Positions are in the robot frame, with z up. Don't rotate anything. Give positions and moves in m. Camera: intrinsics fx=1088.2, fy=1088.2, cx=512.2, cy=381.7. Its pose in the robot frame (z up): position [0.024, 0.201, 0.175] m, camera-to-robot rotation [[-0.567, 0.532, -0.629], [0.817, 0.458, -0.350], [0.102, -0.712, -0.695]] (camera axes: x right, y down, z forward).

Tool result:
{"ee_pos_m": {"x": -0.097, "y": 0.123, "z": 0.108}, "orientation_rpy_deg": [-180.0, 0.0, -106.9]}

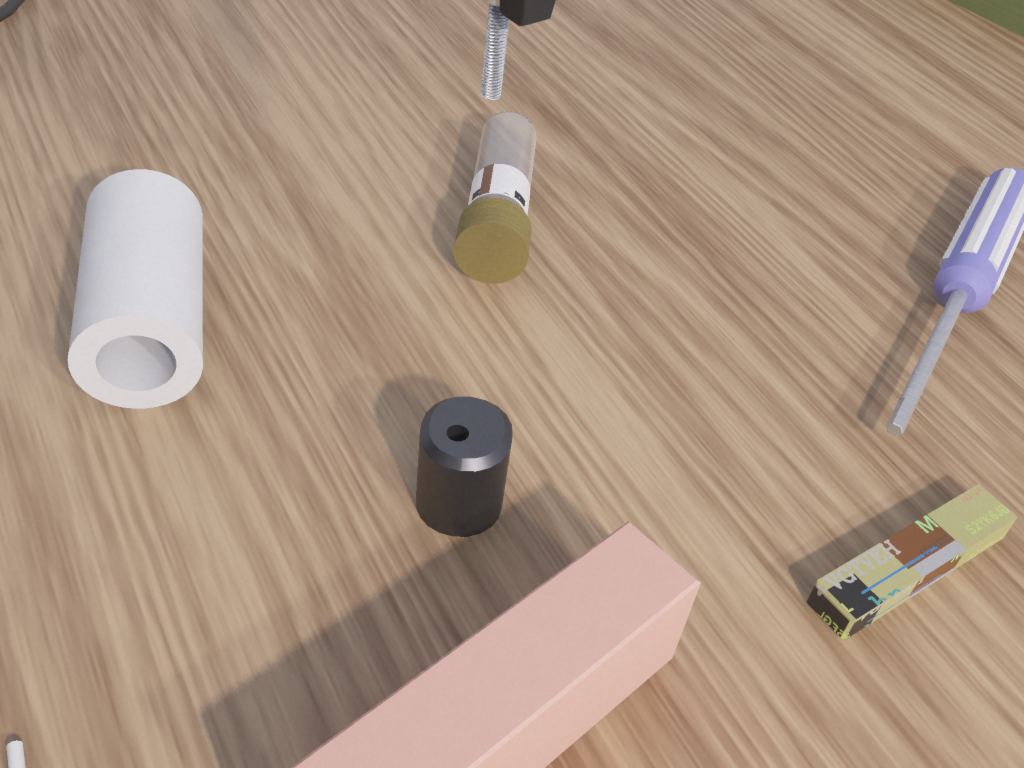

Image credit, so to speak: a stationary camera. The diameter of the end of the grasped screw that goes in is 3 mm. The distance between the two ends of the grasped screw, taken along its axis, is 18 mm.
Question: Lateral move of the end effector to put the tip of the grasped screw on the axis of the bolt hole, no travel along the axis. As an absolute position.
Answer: {"x": -0.097, "y": 0.123, "z": 0.108}

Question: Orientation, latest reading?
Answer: [-180.0, 0.0, -106.9]
